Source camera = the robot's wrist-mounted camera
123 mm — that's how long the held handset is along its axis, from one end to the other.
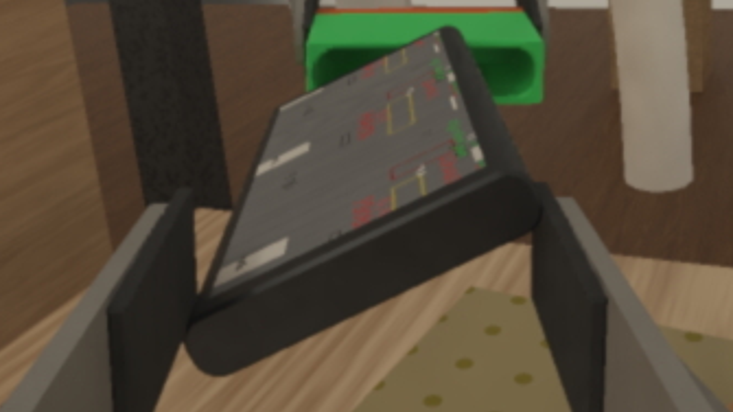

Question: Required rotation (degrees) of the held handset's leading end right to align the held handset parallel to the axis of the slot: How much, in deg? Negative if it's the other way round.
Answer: +1

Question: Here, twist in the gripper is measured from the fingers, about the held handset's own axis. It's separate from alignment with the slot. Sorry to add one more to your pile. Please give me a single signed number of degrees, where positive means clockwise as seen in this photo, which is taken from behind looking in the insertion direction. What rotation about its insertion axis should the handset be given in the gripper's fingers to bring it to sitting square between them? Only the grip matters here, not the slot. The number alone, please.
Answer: 26

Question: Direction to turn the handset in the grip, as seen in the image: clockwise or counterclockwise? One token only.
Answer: clockwise

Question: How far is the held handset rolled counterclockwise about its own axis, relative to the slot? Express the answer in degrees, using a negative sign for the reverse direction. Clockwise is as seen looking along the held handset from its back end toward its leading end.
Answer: +26

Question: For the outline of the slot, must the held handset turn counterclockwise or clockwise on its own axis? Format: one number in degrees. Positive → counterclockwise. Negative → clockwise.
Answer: -26

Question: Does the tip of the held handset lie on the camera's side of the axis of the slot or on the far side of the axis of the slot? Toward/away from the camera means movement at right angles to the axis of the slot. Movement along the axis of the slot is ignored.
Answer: far side

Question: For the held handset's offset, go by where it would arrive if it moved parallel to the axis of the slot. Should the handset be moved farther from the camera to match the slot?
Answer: No

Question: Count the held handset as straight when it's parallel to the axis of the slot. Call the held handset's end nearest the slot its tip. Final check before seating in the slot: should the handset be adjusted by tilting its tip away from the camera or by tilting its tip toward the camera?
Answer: It should be adjusted by tilting its tip 4° toward the camera.

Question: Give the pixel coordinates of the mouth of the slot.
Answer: (425, 73)

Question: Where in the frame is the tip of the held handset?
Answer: (368, 83)

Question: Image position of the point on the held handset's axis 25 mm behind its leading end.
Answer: (367, 106)

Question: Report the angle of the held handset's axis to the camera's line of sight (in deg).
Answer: 13

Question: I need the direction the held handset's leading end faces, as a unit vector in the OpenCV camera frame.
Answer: [-0.04, -0.18, 0.98]

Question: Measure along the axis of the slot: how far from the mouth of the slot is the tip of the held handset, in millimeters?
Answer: 2 mm

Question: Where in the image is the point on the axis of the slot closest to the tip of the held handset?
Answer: (425, 75)

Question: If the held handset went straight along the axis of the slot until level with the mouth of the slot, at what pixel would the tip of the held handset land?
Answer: (368, 80)

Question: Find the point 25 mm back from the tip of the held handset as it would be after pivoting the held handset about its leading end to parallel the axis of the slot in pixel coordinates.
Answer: (367, 113)
